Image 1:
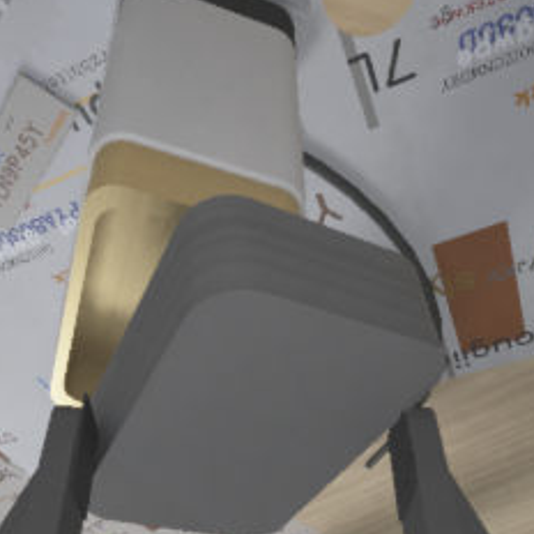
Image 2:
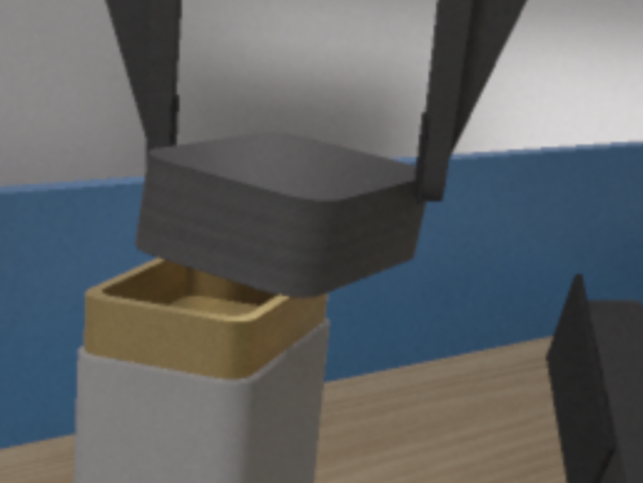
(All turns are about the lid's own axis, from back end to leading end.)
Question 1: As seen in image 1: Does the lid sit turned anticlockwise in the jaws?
No
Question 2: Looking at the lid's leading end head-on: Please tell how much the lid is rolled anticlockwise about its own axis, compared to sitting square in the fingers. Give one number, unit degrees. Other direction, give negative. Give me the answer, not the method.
26
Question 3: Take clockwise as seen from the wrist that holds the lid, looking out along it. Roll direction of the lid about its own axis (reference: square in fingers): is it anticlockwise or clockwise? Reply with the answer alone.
Clockwise
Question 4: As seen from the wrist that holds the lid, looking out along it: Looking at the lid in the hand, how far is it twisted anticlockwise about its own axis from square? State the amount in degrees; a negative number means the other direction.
-26
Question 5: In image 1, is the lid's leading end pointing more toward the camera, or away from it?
Away
